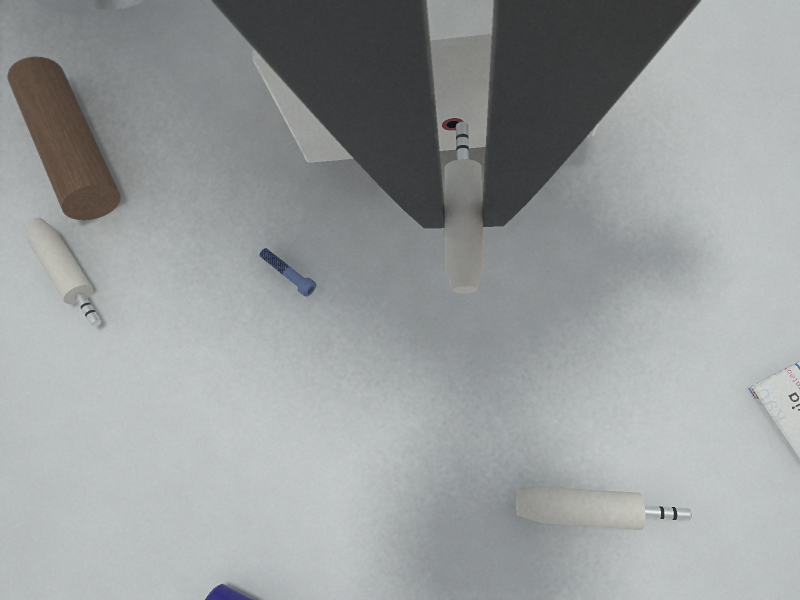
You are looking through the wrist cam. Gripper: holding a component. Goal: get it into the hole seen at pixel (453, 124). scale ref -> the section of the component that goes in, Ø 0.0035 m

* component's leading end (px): (462, 123)
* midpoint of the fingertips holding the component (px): (463, 220)
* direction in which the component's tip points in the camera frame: [0.01, -0.96, 0.26]
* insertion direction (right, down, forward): [-0.04, -0.96, 0.27]
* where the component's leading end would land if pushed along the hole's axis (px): (460, 108)
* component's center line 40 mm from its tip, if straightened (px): (472, 255)
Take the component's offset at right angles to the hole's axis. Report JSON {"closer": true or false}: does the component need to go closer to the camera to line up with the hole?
{"closer": false}
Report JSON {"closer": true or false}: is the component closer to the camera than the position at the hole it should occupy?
{"closer": true}
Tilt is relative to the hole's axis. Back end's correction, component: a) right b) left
a
